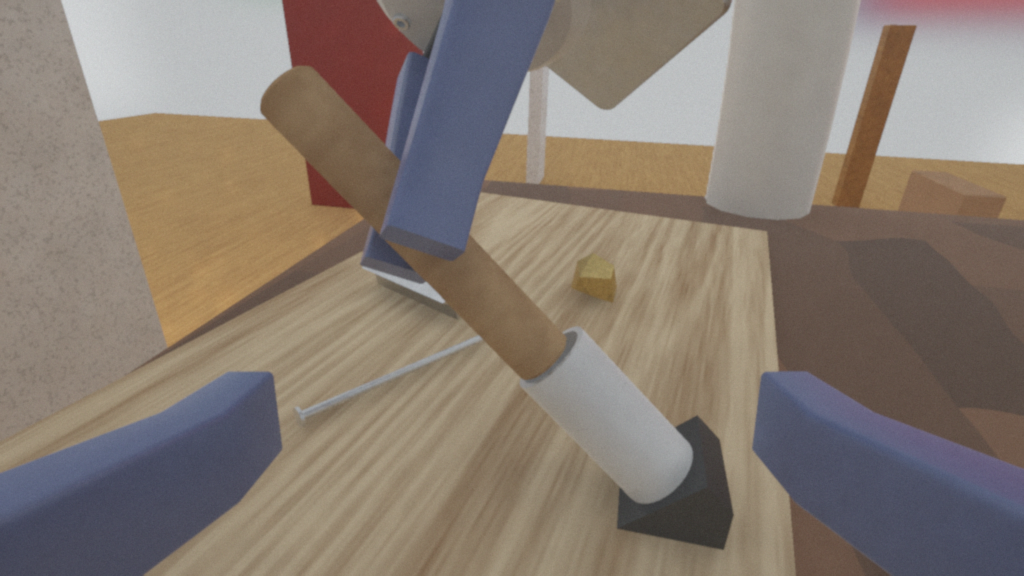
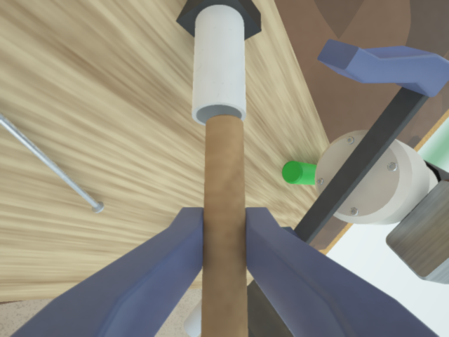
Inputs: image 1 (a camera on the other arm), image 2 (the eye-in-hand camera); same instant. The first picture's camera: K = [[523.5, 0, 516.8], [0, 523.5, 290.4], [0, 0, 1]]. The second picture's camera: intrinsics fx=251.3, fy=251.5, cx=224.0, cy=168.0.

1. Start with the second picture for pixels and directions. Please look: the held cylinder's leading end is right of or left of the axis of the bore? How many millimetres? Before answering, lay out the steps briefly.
Tip at [224, 121], bore at [218, 116]
Gap along the axis ≈ 1.1 mm
Pushed straight in, it lands at [224, 119]
Its miss has a component of 5.6 px right
Scale that way ≈ 2.56 px/mm
Offset = 5.6 / 2.56 = 2.2 mm
Answer: 2.2 mm right
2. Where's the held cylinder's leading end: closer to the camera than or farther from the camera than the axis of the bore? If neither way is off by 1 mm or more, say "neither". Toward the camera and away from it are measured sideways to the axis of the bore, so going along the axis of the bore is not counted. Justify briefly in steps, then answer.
The second picture: tip at [224, 121], bore at [218, 116]
The first picture: tip at [545, 359], bore at [550, 356]
Let g be the gap along the axis, d the offset away from the second picture's camera, and s the offset to the right in the second picture
s ≈ 2.2 mm
In the second picture it looks 2.1 mm out along the axis: 0.89 g + 0.46 d - 0.01 s = 2.1
In the first picture it looks -1.4 mm across the axis (right is positive): -0.92 d + 0.4 s = -1.4
Solving: g = 1.1 mm, d = 2.5 mm
Answer: Farther
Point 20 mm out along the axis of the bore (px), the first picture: [495, 299]
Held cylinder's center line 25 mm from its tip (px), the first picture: [474, 285]
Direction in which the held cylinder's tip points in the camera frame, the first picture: [0.68, 0.72, 0.17]
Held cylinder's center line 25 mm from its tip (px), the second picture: [224, 184]
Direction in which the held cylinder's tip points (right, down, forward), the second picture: [0.00, -0.96, 0.27]
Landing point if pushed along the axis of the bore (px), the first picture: [549, 363]
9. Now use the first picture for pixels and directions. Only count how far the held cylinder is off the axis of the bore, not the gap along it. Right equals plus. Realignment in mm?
1.4 mm
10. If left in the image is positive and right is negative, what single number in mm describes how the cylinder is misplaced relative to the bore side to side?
+1.4 mm
